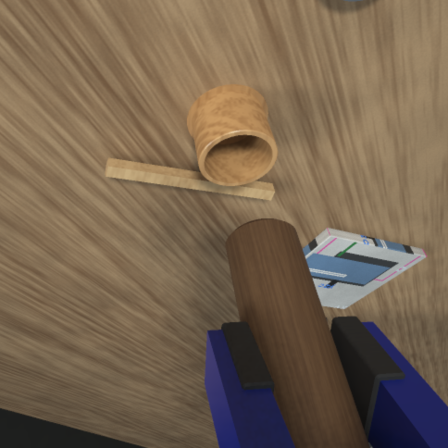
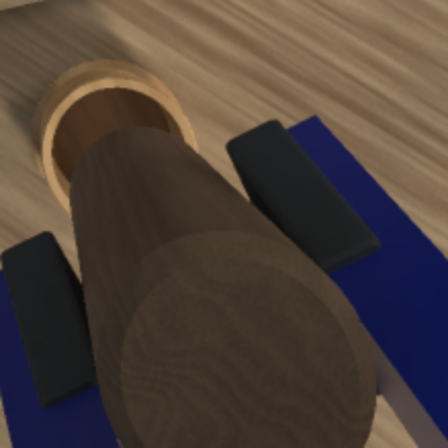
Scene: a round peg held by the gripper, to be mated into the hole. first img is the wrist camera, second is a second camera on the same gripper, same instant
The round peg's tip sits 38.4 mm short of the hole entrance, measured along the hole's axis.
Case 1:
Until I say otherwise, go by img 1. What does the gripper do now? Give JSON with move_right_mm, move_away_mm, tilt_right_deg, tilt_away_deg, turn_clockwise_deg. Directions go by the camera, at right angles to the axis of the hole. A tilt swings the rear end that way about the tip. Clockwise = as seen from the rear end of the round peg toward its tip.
{"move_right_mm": -0.4, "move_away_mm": 1.2, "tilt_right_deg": 0, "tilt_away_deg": 0, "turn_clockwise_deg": 0}
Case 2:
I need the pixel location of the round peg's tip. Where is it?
(259, 236)
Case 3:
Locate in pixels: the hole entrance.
(238, 160)
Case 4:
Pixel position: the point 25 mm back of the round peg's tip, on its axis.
(277, 303)
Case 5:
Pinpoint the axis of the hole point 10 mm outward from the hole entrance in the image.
(243, 178)
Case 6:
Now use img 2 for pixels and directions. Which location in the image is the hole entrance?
(118, 155)
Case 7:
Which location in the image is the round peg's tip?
(141, 199)
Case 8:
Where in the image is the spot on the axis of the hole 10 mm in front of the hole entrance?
(123, 163)
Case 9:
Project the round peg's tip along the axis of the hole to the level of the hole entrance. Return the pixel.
(121, 161)
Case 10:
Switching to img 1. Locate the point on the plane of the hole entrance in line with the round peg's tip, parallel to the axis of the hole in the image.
(238, 158)
